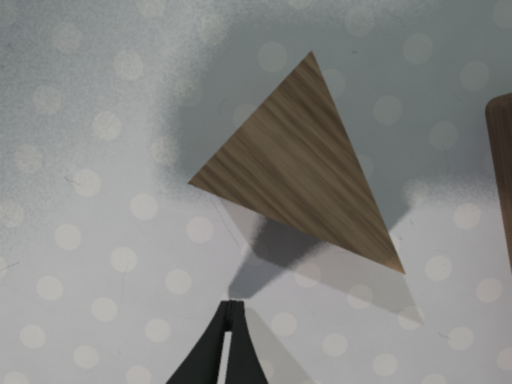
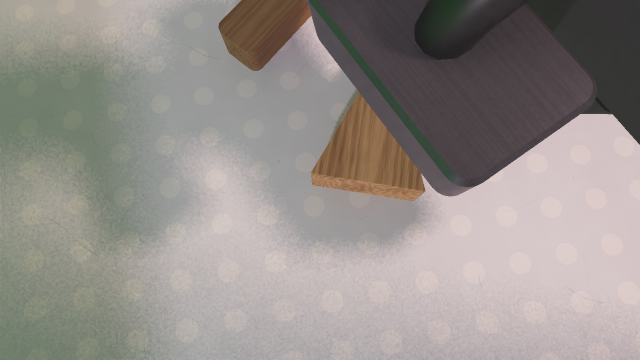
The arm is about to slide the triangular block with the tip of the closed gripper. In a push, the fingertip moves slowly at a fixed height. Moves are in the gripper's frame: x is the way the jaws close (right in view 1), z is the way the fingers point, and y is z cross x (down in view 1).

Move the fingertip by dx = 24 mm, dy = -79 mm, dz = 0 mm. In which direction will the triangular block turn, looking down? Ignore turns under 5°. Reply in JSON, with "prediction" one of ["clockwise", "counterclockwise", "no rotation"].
{"prediction": "clockwise"}

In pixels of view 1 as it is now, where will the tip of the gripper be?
(290, 132)

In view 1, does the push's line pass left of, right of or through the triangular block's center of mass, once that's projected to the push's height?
Left of it
